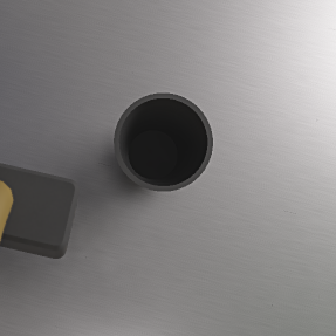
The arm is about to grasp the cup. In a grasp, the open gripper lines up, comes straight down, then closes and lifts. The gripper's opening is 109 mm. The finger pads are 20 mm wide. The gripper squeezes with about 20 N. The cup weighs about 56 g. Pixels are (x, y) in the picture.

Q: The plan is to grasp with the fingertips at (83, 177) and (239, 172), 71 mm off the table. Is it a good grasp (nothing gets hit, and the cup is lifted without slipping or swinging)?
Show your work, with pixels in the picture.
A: Way in: clear.
The fingers overlap it by 26 mm from their tips.
Width at the pads: 60 mm
Once gripped, the pads press on it about 20° from head-on.
Weight: about 56 g
Center of mass: (157, 149), 22 mm horizontally from the middle of where it's gripped
The pads can hold that.
Answer: Yes
